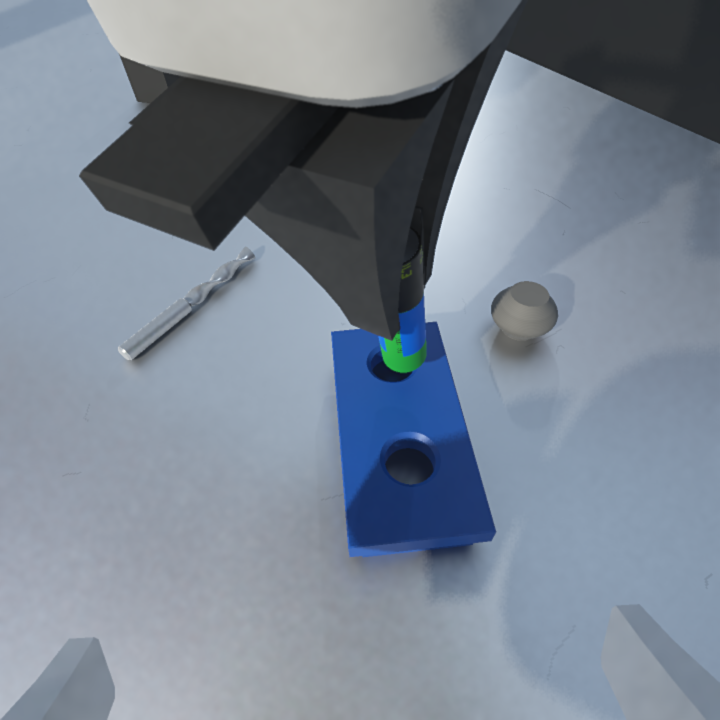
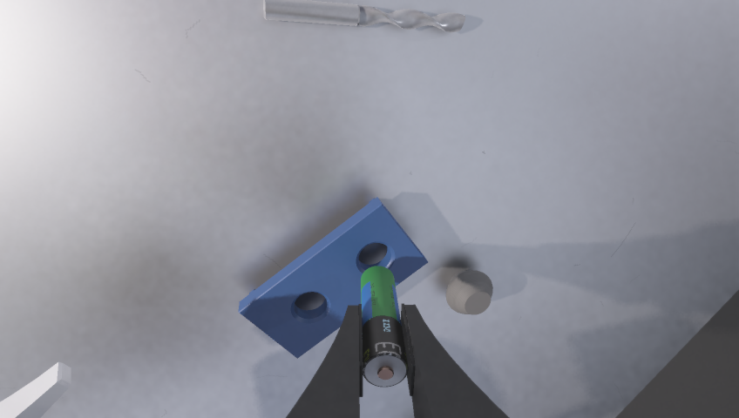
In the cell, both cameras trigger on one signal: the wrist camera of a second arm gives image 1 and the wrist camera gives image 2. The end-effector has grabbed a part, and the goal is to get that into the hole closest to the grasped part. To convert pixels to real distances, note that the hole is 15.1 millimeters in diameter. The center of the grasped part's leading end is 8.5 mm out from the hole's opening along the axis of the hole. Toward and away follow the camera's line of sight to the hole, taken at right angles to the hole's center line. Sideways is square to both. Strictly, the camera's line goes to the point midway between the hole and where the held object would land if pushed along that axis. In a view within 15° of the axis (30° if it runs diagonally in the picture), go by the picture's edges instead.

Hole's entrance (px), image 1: [392, 362]
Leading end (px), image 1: [404, 353]
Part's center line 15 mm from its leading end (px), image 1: [401, 327]
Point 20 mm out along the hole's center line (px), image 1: [393, 321]
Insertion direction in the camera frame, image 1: [0.04, 0.63, 0.77]
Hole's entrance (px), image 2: [375, 259]
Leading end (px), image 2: [377, 279]
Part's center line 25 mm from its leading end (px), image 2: [380, 318]
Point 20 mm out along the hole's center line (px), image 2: [387, 285]
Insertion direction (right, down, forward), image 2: [-0.22, -0.40, 0.89]
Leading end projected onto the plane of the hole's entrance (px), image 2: [372, 268]
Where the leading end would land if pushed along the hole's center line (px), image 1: [403, 369]

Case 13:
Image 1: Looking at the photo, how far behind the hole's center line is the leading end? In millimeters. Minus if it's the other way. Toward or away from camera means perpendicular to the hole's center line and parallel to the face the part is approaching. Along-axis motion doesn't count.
-3.2

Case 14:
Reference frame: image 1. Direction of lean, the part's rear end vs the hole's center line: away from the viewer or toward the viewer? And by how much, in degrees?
9.7 degrees toward

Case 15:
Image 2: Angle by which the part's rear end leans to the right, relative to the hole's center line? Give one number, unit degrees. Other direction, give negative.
-10.1

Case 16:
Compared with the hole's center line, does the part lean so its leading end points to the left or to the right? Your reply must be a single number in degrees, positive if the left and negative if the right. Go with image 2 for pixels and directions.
-10.1

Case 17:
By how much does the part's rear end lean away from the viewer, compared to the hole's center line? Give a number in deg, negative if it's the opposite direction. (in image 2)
-4.8

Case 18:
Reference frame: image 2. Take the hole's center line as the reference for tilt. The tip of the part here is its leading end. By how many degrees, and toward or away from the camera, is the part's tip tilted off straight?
4.8 degrees, away from the camera.

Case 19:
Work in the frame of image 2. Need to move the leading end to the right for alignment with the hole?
Yes
